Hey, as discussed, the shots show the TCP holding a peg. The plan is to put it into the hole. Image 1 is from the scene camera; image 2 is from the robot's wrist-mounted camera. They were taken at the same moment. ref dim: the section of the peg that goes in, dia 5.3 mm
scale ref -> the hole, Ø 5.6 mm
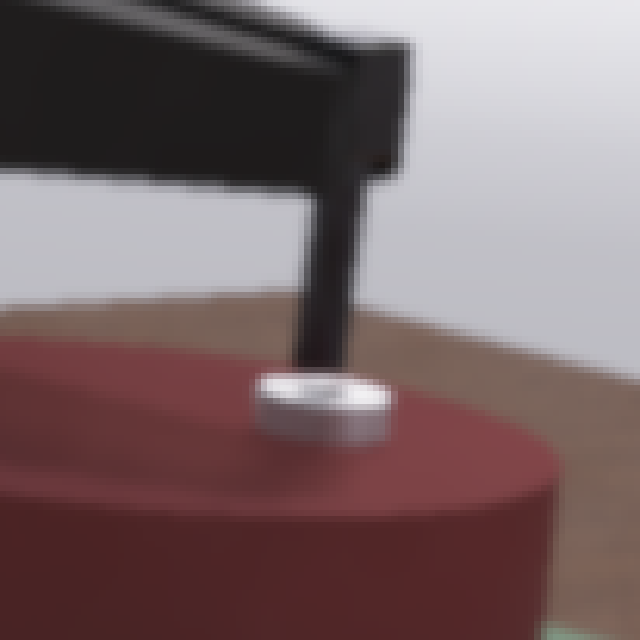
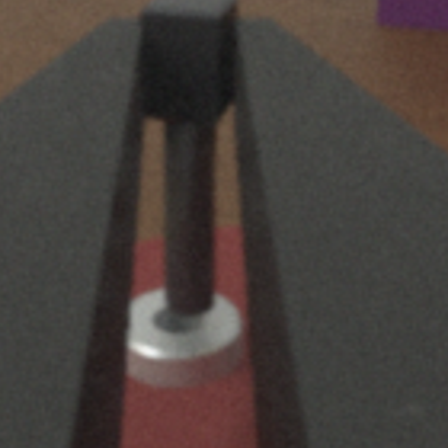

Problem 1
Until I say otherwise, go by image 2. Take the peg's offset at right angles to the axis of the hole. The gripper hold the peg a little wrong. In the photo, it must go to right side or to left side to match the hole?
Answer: Left side

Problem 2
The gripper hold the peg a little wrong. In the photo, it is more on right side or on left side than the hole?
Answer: Right side

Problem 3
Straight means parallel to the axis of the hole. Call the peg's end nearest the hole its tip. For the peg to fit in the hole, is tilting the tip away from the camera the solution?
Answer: Yes

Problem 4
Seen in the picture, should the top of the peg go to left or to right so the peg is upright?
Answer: left

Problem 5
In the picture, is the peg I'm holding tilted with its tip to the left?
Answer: Yes

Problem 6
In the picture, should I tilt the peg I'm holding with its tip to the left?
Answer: No
